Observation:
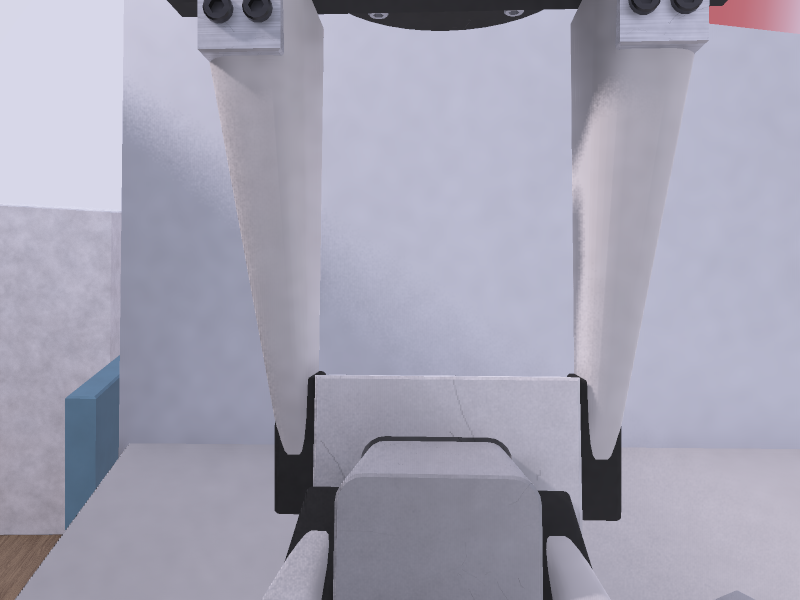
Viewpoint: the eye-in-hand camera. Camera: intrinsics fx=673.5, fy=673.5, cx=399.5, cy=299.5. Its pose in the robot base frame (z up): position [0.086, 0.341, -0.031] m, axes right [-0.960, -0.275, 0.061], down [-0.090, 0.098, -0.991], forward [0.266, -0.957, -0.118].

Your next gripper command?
It's lined up and straight, so push it straight in.
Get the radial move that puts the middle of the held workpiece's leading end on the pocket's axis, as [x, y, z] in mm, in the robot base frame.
[0.0, 0.0, -0.1]
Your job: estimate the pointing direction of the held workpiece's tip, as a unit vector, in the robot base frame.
[0.21, -0.95, -0.21]
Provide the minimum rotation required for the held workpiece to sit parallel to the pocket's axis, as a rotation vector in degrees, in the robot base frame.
[0, 0, 0]
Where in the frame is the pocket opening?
x=436, y=514
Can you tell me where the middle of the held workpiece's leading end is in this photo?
x=436, y=514
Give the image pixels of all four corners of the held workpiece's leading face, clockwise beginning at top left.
x=367, y=442, x=505, y=444, x=506, y=587, x=365, y=584
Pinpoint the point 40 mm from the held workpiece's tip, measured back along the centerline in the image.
x=437, y=571
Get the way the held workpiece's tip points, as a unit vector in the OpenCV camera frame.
[0.05, 0.10, 0.99]
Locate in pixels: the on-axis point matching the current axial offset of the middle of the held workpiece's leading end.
x=436, y=514
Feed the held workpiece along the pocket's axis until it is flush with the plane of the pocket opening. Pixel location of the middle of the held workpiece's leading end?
x=436, y=513
